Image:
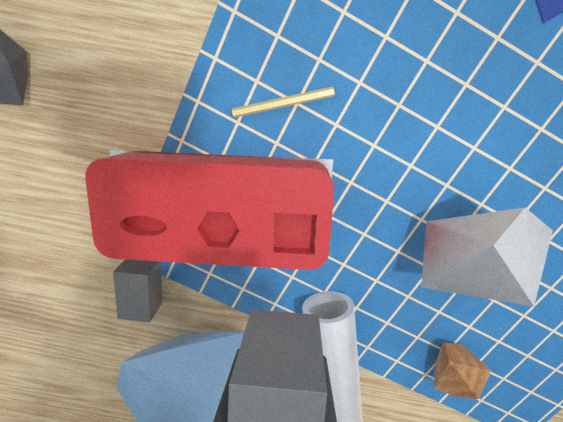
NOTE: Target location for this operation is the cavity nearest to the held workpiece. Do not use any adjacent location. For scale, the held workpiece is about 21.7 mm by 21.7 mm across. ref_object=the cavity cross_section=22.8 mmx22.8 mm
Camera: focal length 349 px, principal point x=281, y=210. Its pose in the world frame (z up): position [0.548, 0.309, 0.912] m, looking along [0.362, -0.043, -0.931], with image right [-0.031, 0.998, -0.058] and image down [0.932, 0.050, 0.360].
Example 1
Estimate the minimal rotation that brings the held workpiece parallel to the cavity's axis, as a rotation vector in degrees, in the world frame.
[0, 6, 0]

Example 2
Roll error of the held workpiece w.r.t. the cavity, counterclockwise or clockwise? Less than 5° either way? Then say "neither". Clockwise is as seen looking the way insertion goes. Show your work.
Across its leading end, its midline runs from x=249, y=339 to x=315, y=345
Matched to the cavity, that would run from x=249, y=340 to x=316, y=344
So it's rolled about 1° clockwise
=> neither

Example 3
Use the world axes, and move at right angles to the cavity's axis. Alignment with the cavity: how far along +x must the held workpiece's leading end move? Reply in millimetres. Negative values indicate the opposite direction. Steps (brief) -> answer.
Move right ≈ 1.9 mm, along [0.02, 1.00, 0.00]
Move to the far side ≈ -8.6 mm, along [1.00, -0.02, 0.08]
x: 1.9 × 0.02 + -8.6 × 1.0 = -8.6 mm
=> -8.6

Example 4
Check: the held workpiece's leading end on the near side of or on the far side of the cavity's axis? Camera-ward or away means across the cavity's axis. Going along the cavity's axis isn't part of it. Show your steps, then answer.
Leading end at x=282, y=342, cavity at x=294, y=234
Gap along the axis ≈ 80.0 mm
Pushed straight in, it lands at x=290, y=248
Its miss has a component of 14.8 px to the far side
Scale that way ≈ 1.72 px/mm
Offset = 14.8 / 1.72 = 8.6 mm
=> Far side

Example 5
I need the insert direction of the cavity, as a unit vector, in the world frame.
[0.08, 0.00, -1.00]

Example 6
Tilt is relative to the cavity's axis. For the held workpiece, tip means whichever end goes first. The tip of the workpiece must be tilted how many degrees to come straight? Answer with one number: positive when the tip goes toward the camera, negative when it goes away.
+6°

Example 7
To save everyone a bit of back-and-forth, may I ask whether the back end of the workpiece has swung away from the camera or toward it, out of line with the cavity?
Toward
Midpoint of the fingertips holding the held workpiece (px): x=281, y=354
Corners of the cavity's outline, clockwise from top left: x=274, y=212, x=317, y=214, x=314, y=254, x=273, y=252
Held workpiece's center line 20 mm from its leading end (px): x=279, y=383
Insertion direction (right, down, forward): [0.06, -0.28, 0.96]
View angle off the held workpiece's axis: 31°
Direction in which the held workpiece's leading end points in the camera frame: [0.05, -0.18, 0.98]
